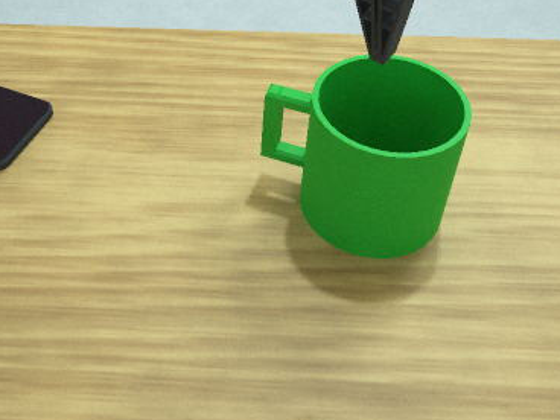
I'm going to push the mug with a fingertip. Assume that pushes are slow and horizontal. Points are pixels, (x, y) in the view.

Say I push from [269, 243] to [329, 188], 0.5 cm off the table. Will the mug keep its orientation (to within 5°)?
No
